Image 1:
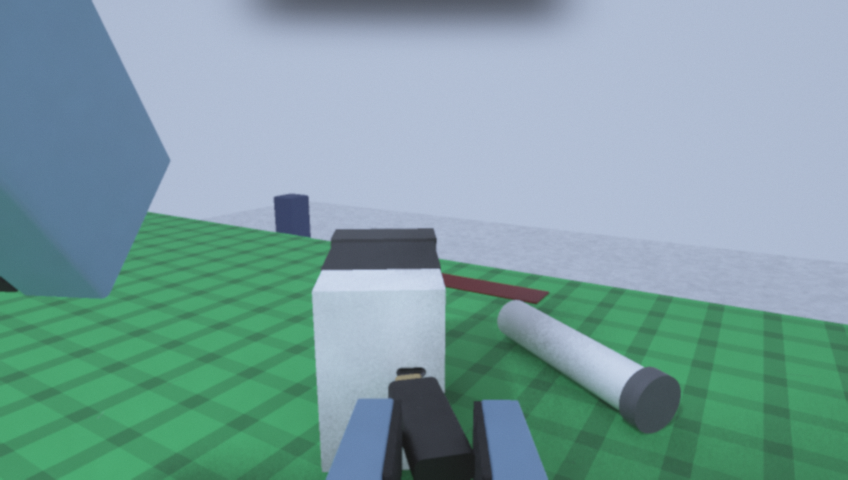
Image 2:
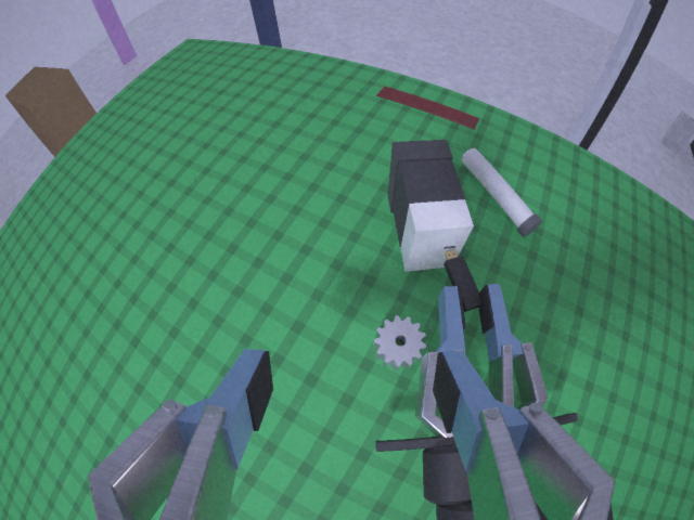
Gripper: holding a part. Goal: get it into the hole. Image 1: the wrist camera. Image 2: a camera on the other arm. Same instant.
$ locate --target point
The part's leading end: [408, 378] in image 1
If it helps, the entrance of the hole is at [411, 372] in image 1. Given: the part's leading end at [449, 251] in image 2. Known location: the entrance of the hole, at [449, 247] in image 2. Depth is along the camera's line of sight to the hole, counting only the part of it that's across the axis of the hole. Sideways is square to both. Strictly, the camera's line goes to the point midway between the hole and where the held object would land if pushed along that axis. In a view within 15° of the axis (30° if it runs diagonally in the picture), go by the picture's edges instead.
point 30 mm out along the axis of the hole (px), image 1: [414, 428]
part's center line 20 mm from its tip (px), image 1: [422, 413]
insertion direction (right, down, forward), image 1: [-0.05, -0.25, 0.97]
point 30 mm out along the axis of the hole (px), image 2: [459, 286]
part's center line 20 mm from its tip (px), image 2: [460, 276]
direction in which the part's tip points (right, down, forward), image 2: [-0.26, -0.86, 0.44]
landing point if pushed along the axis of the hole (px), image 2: [448, 247]
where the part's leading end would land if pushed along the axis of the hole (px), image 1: [408, 373]
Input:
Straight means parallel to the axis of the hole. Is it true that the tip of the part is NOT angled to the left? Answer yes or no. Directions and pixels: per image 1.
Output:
no
